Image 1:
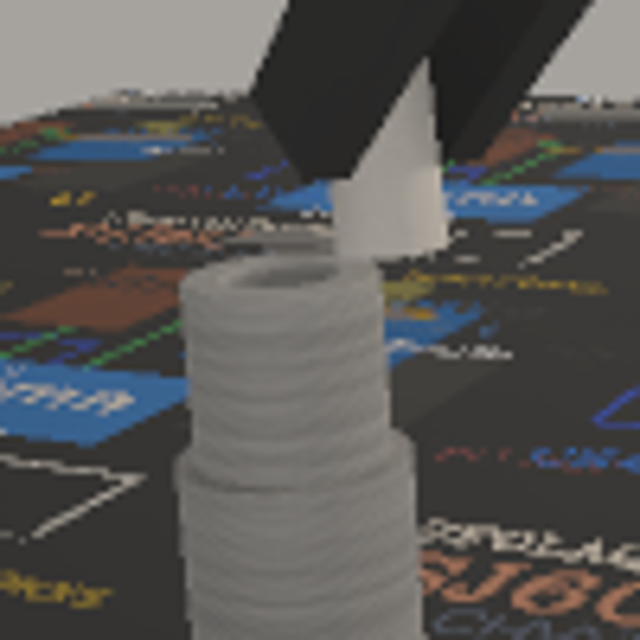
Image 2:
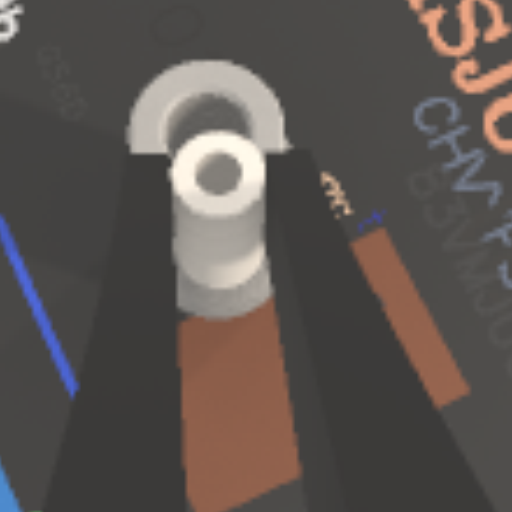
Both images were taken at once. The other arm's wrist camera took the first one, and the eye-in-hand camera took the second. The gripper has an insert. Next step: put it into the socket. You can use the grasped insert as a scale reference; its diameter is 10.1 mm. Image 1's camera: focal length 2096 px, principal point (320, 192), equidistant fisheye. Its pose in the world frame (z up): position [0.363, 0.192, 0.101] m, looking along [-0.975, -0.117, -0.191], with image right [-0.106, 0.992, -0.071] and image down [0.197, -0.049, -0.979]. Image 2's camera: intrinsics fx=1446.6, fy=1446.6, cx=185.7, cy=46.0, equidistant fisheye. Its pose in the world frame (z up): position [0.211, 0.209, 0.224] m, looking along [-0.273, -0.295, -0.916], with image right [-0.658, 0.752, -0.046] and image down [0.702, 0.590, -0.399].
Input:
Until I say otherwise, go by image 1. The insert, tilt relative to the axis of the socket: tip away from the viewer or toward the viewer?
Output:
toward

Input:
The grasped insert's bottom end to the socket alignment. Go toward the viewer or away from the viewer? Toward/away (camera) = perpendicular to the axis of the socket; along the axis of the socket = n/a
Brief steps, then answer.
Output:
Image 1: tip at (393, 250), socket at (279, 274)
Image 2: tip at (220, 248), socket at (206, 130)
Let g be the gap along the axis, d the offset away from image 1's camera, and s the offset to the right in image 1
s ≈ 10.8 mm
In image 1 it looks 1.3 mm out along the axis: 0.97 g + 0.23 d - 0.01 s = 1.3
In image 2 it looks -14.1 mm out along the axis: 0.35 g + 0.72 d - 0.6 s = -14.1
Solving: g = 4.5 mm, d = -12.8 mm
Final answer: away

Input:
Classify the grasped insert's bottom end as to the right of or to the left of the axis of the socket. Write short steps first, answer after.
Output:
Tip at (393, 250), socket at (279, 274)
Gap along the axis ≈ 4.4 mm
Pushed straight in, it lands at (396, 297)
Its miss has a component of 114.8 px to the right
Scale that way ≈ 10.62 px/mm
Offset = 114.8 / 10.62 = 10.8 mm
Final answer: right
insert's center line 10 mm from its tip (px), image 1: (380, 141)
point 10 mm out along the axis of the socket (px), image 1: (272, 173)
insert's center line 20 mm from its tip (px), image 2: (218, 178)
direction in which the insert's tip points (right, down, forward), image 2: [0.03, 0.50, 0.87]
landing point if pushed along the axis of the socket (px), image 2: (221, 258)
